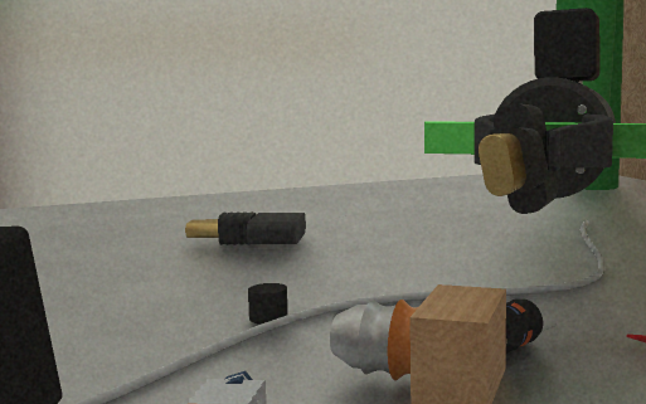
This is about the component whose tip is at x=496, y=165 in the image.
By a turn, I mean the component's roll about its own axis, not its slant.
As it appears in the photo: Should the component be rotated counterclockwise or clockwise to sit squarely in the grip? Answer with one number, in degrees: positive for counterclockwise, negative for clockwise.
-12.2
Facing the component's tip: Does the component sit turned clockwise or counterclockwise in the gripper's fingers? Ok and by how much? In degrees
counterclockwise, 12.2 degrees
